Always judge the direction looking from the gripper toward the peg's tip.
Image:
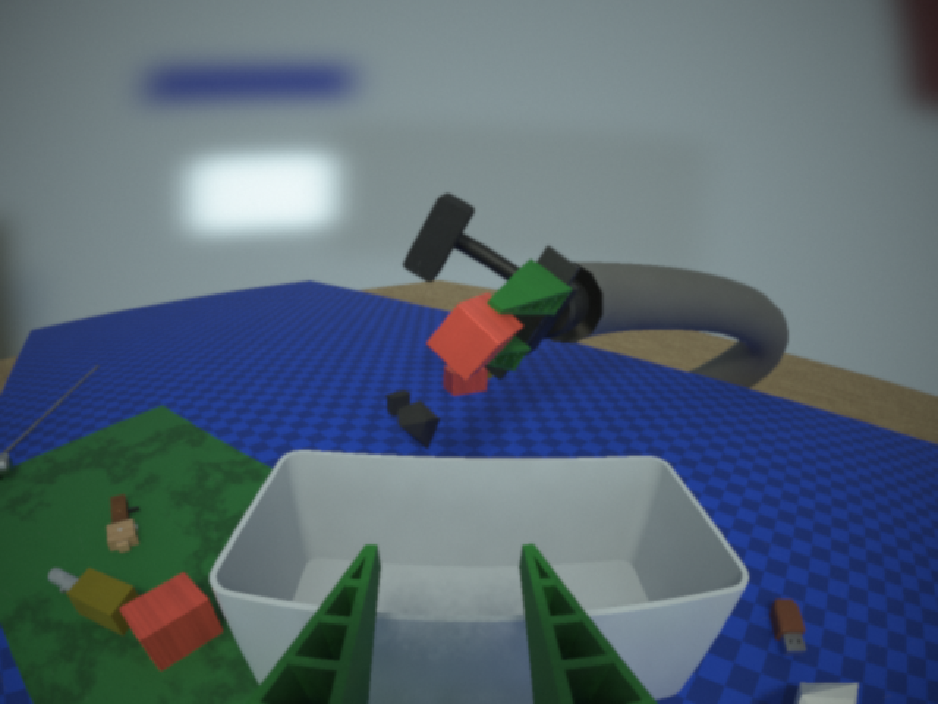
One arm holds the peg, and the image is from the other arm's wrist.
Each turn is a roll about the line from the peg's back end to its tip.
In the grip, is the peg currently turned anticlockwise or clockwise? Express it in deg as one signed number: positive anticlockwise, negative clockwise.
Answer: 7
